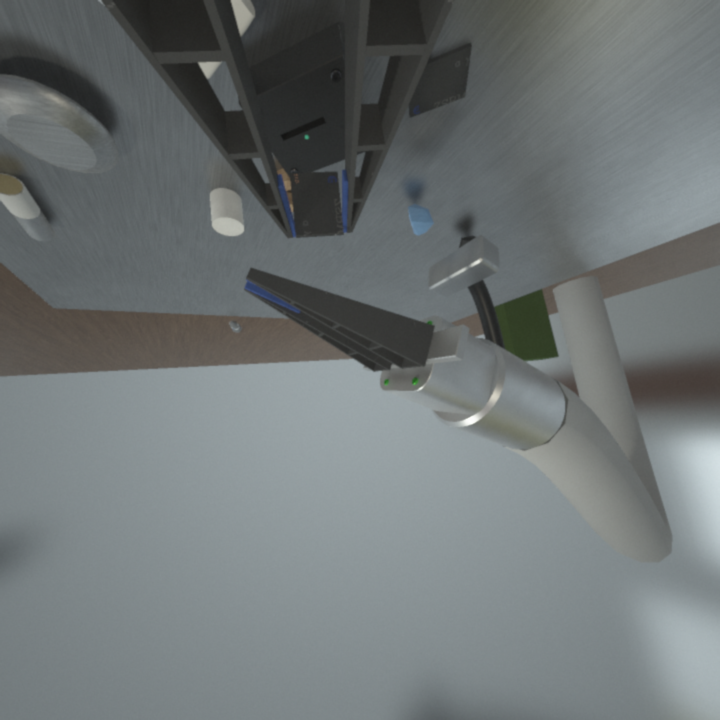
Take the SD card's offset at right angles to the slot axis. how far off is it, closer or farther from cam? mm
closer, 4.4 mm
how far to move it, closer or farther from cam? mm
farther, 4.4 mm
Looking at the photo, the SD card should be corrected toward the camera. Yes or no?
No
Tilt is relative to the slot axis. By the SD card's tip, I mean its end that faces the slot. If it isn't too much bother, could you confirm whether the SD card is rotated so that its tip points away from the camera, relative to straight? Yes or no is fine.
No
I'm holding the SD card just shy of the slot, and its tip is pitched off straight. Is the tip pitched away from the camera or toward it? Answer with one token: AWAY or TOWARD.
TOWARD
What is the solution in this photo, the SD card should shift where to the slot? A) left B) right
A
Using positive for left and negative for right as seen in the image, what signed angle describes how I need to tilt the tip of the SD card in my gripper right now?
2°
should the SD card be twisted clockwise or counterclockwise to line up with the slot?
counterclockwise
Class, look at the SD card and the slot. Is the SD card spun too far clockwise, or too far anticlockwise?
clockwise
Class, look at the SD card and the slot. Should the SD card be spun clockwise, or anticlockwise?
anticlockwise
